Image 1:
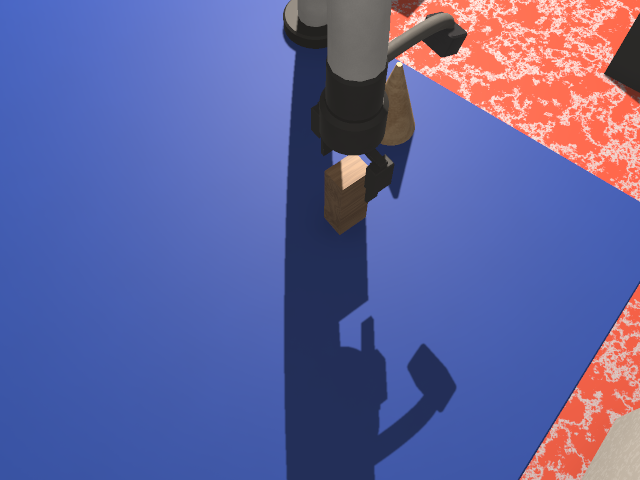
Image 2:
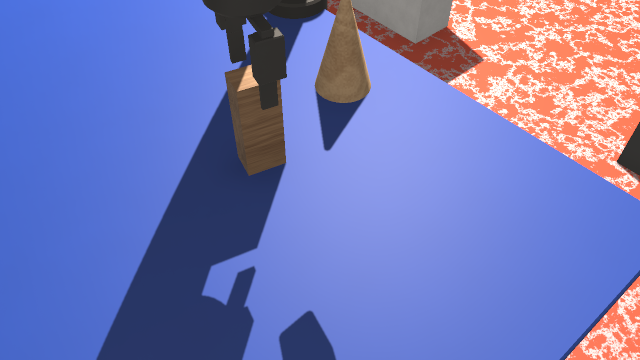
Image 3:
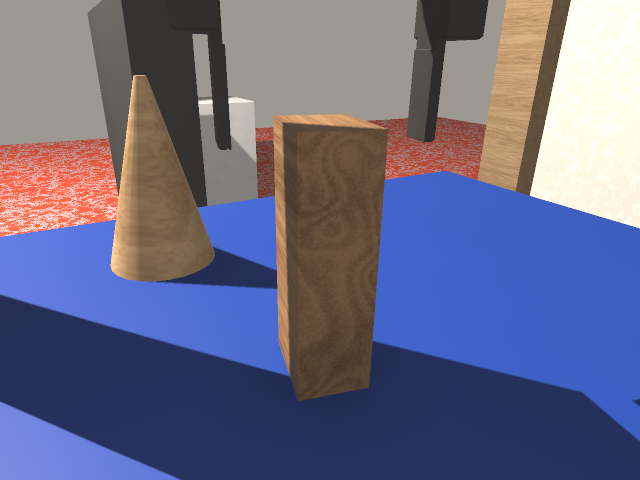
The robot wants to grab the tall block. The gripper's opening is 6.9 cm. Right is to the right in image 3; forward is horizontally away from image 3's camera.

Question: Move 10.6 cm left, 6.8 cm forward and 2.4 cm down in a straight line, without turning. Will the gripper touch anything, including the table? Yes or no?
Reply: Yes
